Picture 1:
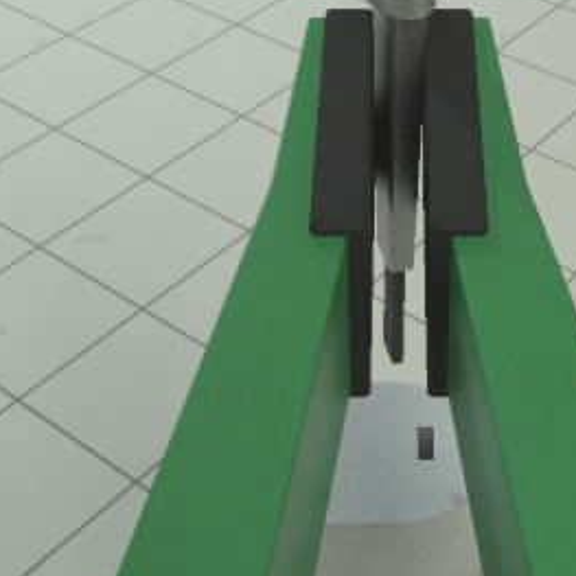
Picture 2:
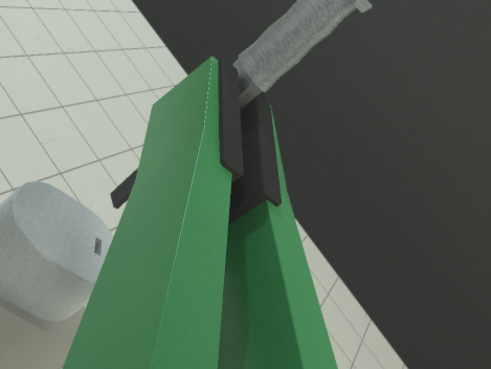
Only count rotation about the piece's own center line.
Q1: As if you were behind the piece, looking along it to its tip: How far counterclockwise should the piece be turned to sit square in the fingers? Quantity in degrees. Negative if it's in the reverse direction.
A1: -14
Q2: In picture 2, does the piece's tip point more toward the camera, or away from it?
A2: away
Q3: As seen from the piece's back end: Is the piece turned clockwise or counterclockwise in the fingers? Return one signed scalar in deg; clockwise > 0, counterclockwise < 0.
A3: -14
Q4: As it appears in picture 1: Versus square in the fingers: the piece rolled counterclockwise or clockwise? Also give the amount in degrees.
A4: 14 degrees counterclockwise
